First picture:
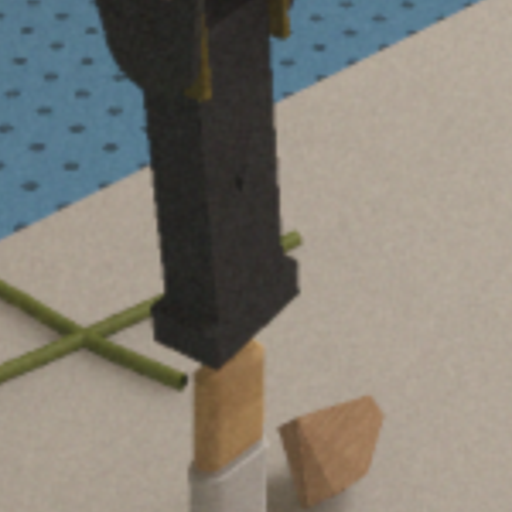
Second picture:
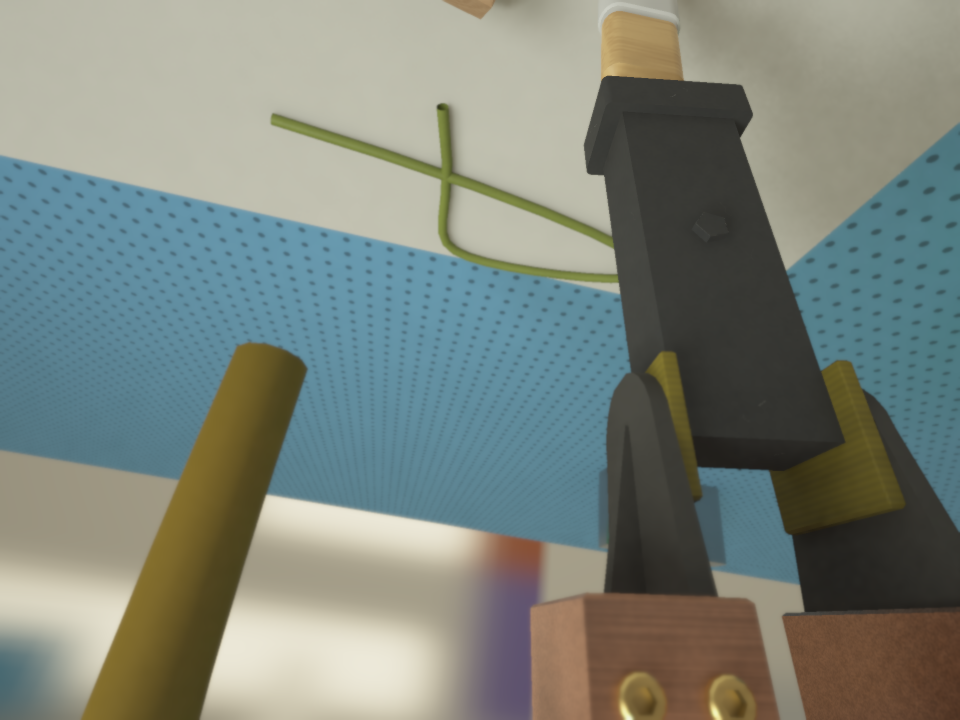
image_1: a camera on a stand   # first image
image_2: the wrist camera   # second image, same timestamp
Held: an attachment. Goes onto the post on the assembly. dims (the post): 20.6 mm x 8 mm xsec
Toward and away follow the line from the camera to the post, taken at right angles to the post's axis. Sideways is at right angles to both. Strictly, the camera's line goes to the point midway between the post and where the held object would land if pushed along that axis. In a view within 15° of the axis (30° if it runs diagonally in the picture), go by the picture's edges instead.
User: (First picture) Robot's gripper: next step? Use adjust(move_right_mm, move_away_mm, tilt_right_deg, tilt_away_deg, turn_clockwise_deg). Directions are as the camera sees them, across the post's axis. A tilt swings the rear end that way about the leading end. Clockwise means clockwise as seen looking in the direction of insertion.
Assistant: adjust(0.4, 3.0, 4, 4, 5)

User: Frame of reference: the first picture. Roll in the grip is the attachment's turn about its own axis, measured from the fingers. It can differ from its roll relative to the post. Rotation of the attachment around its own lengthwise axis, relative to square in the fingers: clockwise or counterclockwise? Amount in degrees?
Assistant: 0 degrees
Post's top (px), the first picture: [229, 356]
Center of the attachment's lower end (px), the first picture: [227, 316]
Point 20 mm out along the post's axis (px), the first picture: [229, 283]
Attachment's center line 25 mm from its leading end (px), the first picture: [220, 226]
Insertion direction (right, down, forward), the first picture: [-0.02, 0.87, 0.49]
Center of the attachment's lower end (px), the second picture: [658, 118]
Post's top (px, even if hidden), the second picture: [642, 89]
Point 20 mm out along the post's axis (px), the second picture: [646, 141]
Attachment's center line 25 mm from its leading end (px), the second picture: [676, 196]
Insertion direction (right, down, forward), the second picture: [0.13, -0.86, 0.49]
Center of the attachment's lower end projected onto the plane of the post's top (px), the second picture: [655, 84]
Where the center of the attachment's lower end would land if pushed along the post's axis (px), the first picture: [227, 364]
